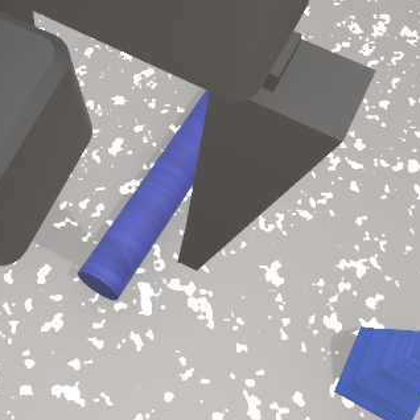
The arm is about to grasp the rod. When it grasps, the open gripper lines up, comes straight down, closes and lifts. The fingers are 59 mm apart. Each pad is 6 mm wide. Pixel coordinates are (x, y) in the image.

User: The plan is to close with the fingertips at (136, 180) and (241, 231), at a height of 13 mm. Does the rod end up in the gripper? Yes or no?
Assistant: Yes
